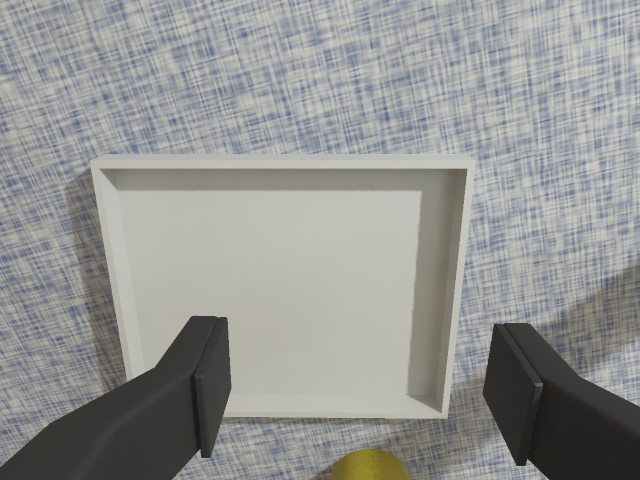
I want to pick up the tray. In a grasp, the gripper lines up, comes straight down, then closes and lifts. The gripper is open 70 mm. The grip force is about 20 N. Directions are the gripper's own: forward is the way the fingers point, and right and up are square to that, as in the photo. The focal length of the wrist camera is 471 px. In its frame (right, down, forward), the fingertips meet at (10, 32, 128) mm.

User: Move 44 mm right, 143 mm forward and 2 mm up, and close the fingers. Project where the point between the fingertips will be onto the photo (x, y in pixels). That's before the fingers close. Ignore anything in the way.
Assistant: (421, 206)

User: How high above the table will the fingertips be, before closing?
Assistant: 7 mm

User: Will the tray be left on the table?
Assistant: No.
